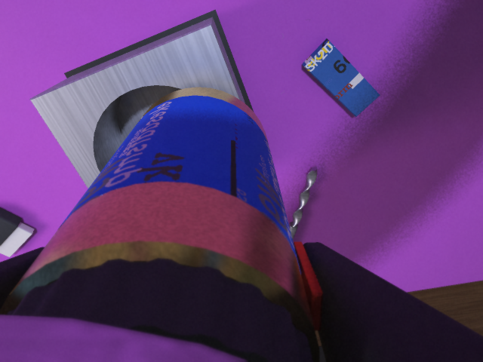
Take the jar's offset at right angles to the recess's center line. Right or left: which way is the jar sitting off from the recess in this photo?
right
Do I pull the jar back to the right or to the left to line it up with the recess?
left
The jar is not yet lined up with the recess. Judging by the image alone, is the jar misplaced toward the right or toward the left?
Toward the right
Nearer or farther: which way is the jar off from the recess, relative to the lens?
Nearer
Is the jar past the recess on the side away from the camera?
No
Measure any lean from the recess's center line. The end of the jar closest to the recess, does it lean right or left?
It leans right.
